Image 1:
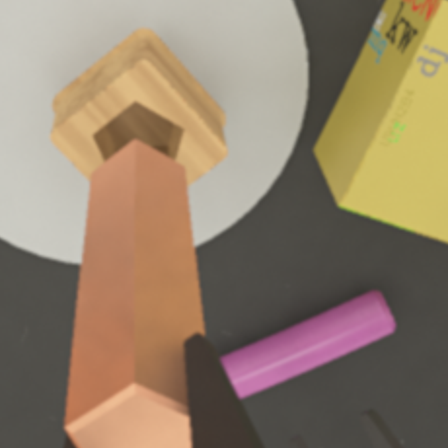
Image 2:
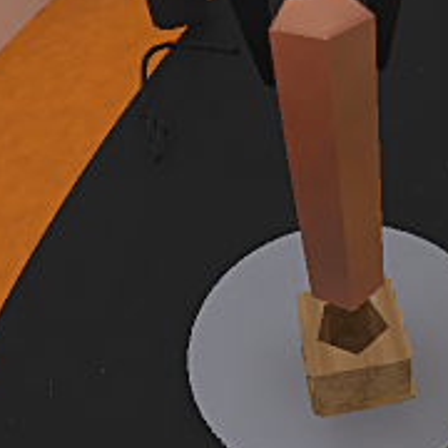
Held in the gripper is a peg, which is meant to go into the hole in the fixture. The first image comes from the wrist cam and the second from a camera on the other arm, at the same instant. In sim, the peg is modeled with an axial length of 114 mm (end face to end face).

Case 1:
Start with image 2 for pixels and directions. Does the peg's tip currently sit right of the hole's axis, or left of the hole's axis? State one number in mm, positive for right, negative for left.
0.0
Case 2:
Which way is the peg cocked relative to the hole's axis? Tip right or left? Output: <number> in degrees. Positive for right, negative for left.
0
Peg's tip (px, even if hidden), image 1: (139, 181)
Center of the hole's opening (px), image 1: (139, 145)
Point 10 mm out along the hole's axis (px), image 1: (139, 158)
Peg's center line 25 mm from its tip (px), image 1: (139, 221)
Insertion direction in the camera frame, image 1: [-0.06, -0.27, 0.96]
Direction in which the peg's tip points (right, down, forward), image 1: [-0.06, -0.27, 0.96]
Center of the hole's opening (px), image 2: (351, 324)
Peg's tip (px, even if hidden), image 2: (346, 283)
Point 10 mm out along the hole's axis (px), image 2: (349, 309)
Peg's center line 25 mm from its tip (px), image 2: (341, 238)
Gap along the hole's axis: 26.5 mm
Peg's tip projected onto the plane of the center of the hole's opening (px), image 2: (351, 324)
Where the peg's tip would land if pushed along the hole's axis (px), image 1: (139, 145)
